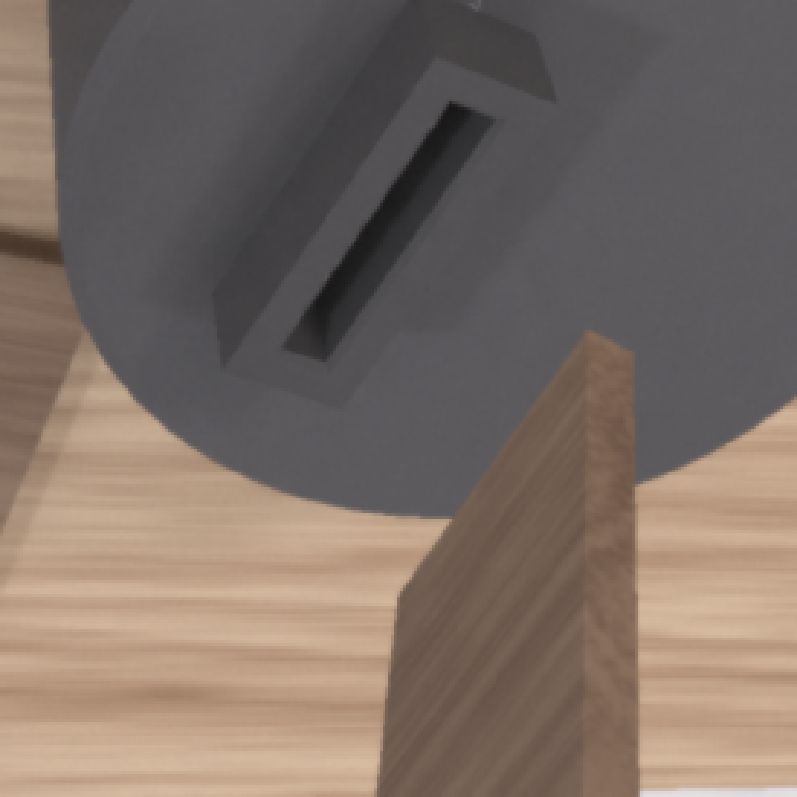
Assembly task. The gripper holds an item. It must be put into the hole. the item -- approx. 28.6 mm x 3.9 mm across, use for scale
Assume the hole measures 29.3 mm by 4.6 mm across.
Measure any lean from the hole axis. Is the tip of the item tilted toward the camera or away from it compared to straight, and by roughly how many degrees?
Away from the camera, 10.0°
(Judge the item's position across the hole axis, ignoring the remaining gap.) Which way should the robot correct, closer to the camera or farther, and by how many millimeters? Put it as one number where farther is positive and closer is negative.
+0.9 mm
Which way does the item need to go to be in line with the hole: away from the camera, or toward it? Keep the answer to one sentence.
It needs to go away from the camera.
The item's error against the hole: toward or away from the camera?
Toward
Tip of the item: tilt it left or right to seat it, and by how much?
Left by 10.5°
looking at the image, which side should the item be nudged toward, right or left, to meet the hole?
left
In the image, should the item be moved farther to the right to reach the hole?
No
